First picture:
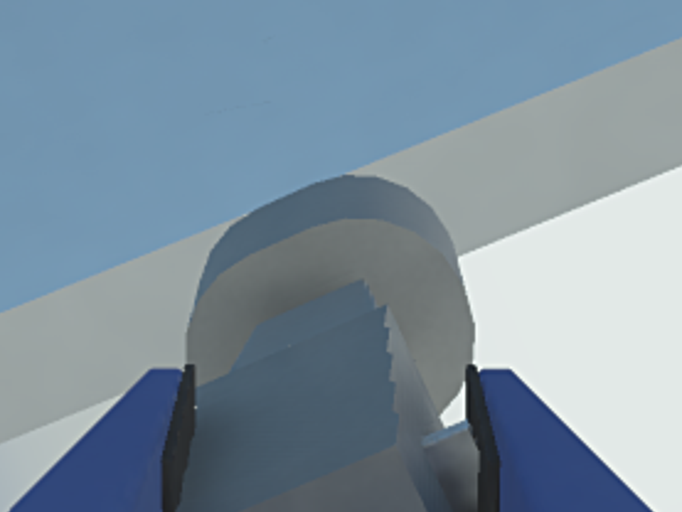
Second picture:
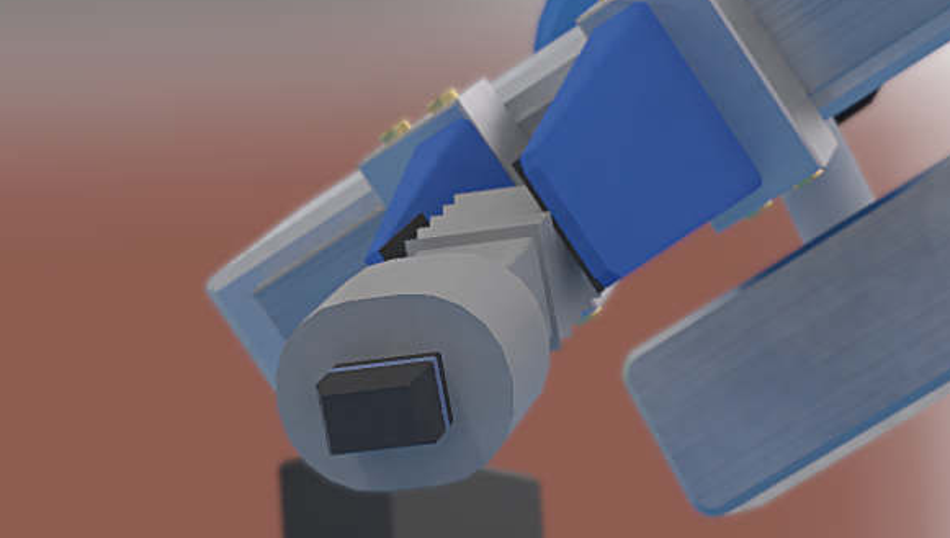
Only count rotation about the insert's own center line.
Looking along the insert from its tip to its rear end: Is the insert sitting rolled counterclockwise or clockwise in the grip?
Clockwise
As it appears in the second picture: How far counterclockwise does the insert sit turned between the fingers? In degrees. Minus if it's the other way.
-24
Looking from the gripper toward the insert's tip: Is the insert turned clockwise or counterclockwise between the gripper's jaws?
Counterclockwise
